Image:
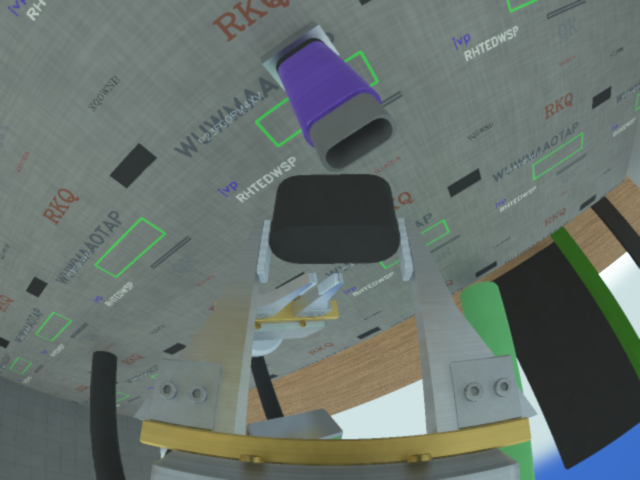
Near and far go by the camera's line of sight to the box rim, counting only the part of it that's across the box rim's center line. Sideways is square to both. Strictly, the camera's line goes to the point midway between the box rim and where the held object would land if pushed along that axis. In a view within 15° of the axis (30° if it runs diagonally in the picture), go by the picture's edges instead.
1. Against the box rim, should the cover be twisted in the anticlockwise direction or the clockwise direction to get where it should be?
anticlockwise

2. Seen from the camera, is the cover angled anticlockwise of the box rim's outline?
No

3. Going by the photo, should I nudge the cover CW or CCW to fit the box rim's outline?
Nudge it 30° CCW.

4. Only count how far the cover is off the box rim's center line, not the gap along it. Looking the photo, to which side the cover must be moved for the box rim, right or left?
Right

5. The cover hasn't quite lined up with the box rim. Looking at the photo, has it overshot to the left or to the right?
It has overshot to the left.

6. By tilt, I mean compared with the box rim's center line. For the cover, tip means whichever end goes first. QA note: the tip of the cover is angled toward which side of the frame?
Right

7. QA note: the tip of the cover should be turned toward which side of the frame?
Left

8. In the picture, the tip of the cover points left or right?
right
